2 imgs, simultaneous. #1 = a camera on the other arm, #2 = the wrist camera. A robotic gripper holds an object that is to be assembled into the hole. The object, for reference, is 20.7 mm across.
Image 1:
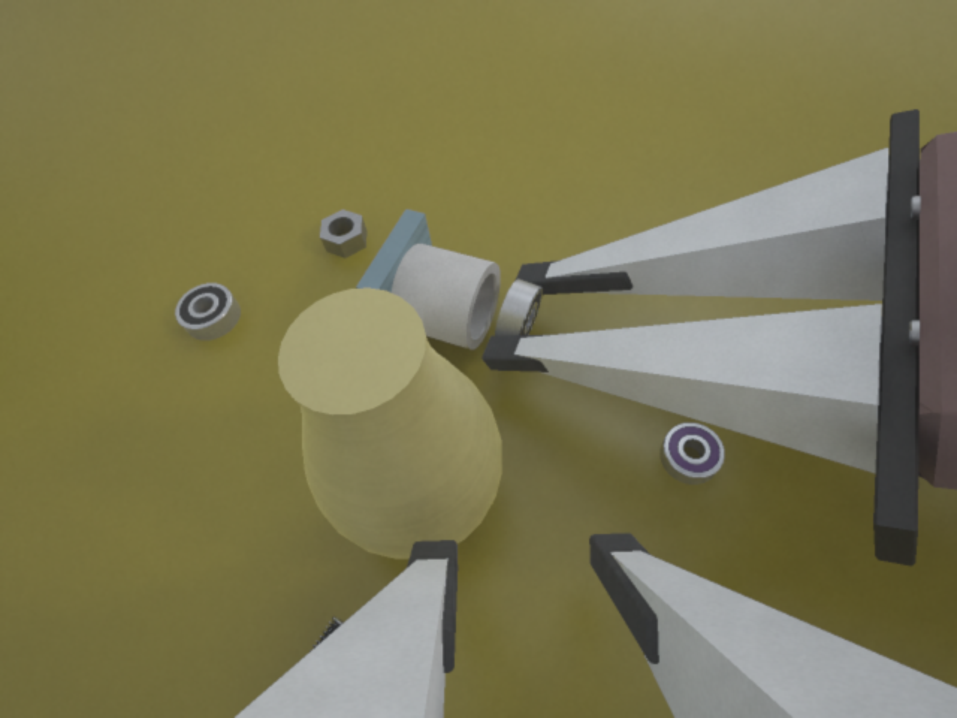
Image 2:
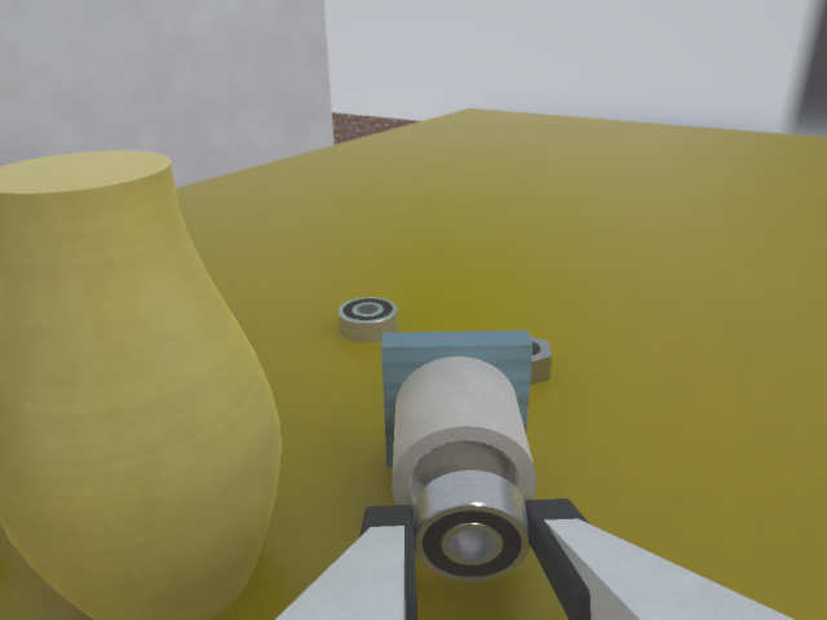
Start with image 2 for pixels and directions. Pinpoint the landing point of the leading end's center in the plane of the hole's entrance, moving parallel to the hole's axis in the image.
(466, 481)
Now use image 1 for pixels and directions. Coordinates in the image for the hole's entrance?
(484, 306)
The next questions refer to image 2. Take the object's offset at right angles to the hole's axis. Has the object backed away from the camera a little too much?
No
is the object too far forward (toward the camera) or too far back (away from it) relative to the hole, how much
too far forward, 1.1 mm
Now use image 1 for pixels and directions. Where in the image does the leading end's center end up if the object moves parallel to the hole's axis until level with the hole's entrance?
(484, 303)
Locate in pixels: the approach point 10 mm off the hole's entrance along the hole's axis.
(512, 314)
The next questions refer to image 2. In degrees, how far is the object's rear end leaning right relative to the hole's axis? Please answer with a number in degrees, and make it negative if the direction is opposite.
-3
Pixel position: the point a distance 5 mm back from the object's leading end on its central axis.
(471, 532)
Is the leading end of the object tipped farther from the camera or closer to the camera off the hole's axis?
closer
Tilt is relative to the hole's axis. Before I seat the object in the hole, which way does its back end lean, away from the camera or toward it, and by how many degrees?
Away from the camera, by 4 degrees.
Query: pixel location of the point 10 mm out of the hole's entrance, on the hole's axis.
(467, 522)
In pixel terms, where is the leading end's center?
(470, 510)
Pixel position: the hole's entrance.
(464, 485)
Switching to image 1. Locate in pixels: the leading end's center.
(508, 310)
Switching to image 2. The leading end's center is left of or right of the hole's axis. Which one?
right
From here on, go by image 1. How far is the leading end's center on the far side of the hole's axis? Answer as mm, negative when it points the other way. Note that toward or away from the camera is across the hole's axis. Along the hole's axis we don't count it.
-0.6
